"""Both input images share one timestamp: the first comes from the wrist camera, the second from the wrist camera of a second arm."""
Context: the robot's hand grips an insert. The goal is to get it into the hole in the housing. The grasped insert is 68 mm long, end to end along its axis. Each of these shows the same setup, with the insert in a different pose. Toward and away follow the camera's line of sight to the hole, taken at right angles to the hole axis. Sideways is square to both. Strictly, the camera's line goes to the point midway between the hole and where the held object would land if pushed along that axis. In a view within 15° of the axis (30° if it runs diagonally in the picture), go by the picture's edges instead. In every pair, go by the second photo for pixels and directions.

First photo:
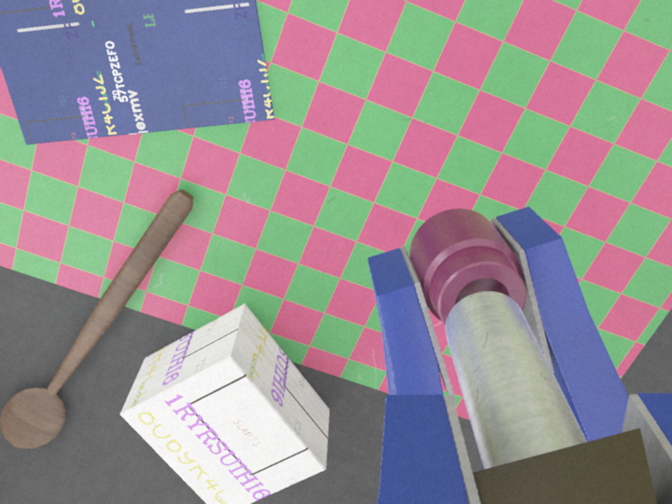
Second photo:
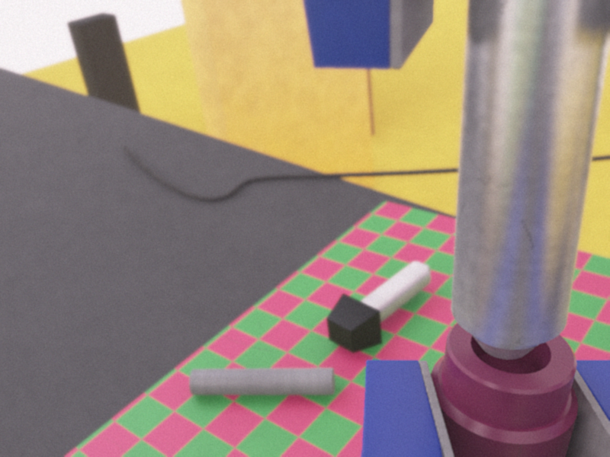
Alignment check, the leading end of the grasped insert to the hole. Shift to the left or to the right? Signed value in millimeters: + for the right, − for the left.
1

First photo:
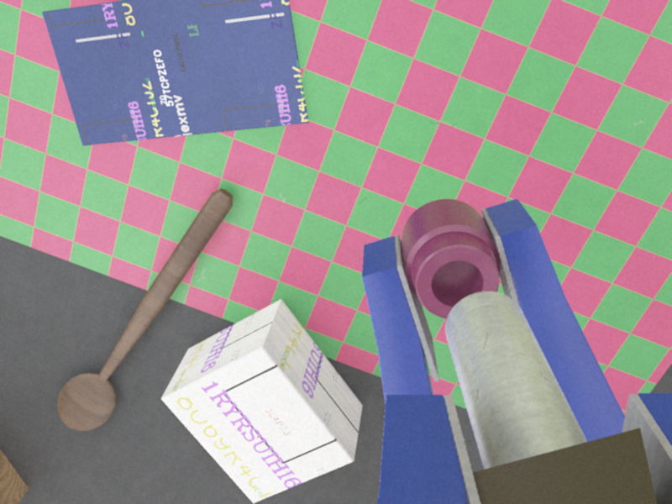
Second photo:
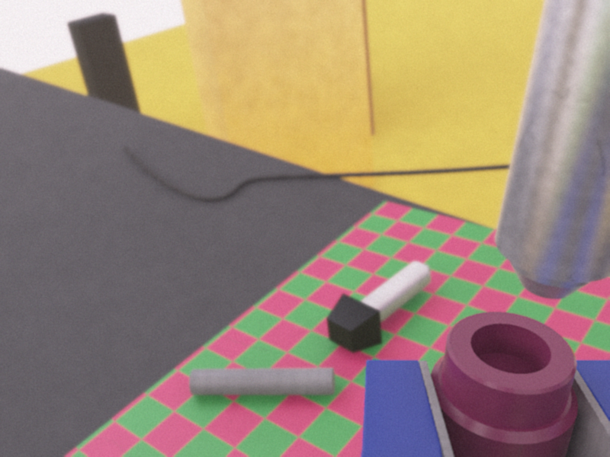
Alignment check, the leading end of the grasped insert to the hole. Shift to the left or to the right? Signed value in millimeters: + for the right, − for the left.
-3

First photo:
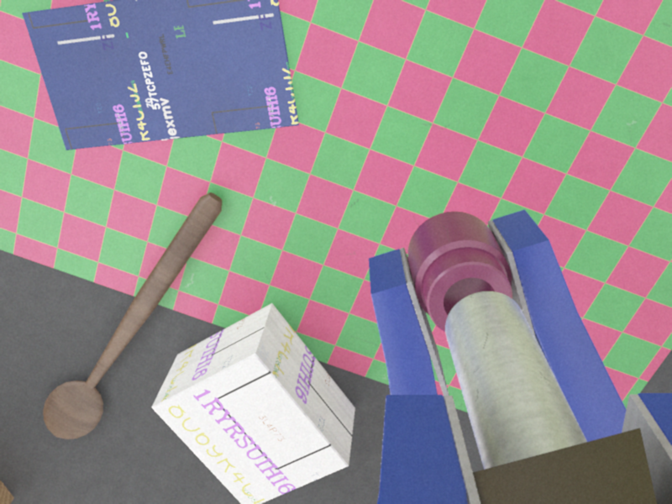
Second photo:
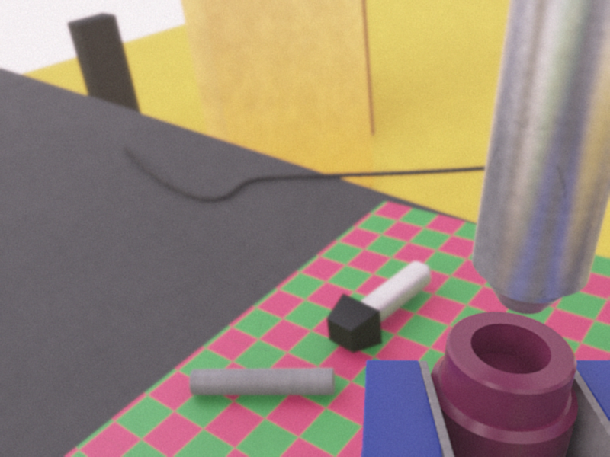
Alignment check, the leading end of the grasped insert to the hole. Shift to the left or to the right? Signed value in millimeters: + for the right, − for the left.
0
